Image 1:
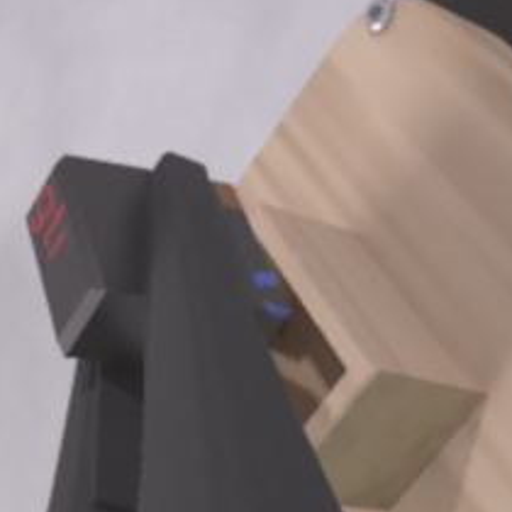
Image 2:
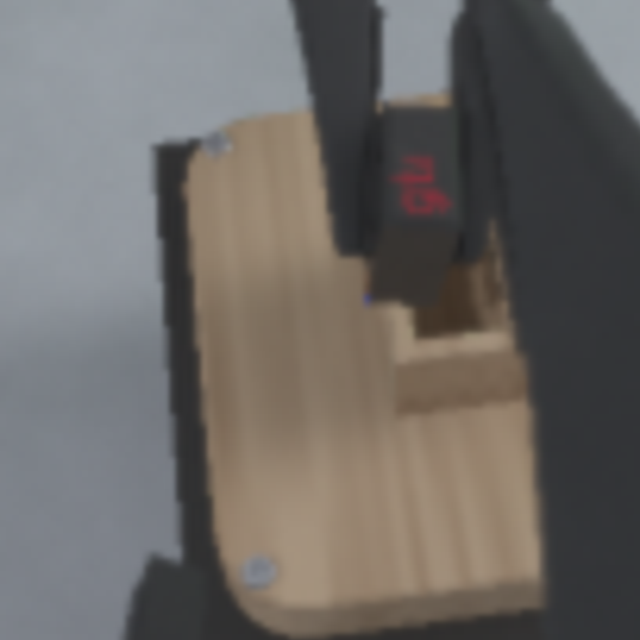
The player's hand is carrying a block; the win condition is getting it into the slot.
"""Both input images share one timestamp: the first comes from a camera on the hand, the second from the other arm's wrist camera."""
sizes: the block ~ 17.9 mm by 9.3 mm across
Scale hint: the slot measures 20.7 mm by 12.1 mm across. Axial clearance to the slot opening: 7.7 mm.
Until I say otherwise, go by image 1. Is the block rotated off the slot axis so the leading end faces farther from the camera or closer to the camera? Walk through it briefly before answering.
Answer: If it were straight, the block would be seen about 49° from end-on
It's seen about 56° from end-on
Its back end leans 56 - 49 = 7° farther from the camera, so its leading end points closer to the camera
=> Closer
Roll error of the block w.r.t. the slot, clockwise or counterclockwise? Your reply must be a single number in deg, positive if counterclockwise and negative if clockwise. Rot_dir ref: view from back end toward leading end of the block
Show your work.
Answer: Across its leading end, its midline runs from (229, 299) to (262, 252)
Matched to the slot, that would run from (231, 302) to (261, 248)
So it's rolled about 8° clockwise
=> -8
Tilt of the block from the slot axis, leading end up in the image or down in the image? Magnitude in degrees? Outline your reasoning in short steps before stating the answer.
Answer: Leading end at (245, 276)
20 mm back along its center line: (74, 253)
If it were straight, that would be at (89, 235)
The difference has a component of 20.9 px down in the image
At about 10.58 px/mm, that's 20.9 / 10.58 = 2.0 mm
Its back end leans asin(2.0 / 20) = 6° that way, so its leading end points up in the image
=> 6° up
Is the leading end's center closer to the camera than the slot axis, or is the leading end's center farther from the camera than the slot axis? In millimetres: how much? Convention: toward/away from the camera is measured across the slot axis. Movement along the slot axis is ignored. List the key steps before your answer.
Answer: Image 1: leading end at (245, 276), slot at (266, 341)
Image 2: leading end at (398, 248), slot at (447, 265)
Let g be the gap along the axis, d the offset away from image 1's camera, and s the offset downward in image 1
s ≈ -6.1 mm
In image 1 it looks 3.4 mm out along the axis: 0.74 g + 0.67 d + 0.02 s = 3.4
In image 2 it looks 2.0 mm out along the axis: 0.49 g - 0.62 d + 0.61 s = 2.0
Solving: g = 7.6 mm, d = -3.2 mm
=> 3.2 mm closer
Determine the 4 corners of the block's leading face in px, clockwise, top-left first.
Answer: (238, 198), (290, 312), (253, 359), (207, 244)
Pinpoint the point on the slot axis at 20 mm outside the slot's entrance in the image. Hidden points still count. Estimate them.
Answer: (120, 308)
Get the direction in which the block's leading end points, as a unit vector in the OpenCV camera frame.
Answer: [0.86, 0.18, 0.47]
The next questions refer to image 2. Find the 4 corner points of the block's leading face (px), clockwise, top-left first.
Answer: (371, 195), (424, 199), (425, 304), (370, 300)
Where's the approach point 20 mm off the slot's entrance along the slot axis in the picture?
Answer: (449, 188)
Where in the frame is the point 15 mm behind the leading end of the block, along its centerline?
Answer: (414, 190)
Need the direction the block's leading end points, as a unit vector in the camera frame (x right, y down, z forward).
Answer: [-0.09, 0.53, 0.85]
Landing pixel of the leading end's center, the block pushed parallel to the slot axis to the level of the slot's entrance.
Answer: (398, 276)
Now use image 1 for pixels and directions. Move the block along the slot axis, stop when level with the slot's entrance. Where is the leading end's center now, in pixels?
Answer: (298, 290)
